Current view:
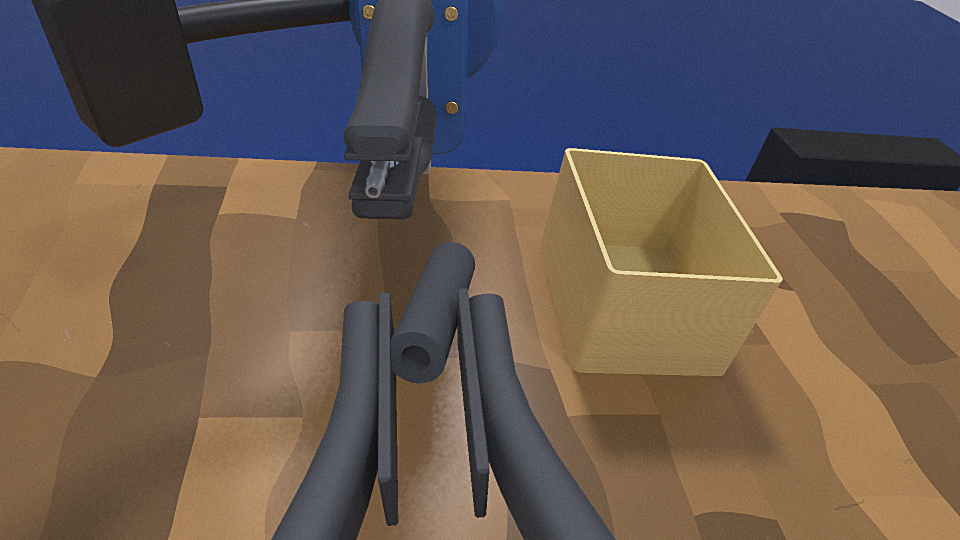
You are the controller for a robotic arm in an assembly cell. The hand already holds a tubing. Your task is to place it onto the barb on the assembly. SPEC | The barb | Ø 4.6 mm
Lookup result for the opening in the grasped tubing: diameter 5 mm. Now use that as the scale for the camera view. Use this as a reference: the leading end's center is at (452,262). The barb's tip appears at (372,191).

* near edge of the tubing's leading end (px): (457,242)
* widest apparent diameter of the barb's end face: 15 px
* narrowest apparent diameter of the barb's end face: 13 px
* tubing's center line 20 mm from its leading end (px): (435,306)
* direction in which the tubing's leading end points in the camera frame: [0.12, -0.43, 0.89]
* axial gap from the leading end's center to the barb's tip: 19 mm
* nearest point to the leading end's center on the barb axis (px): (360,233)
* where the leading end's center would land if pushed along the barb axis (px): (455,219)

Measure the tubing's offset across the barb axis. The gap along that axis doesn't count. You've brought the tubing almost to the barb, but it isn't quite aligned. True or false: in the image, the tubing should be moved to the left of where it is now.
True

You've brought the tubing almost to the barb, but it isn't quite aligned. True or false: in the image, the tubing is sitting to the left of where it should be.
False

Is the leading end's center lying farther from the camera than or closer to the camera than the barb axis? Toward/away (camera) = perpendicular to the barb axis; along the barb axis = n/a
farther

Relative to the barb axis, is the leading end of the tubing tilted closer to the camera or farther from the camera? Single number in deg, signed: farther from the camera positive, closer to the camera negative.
8
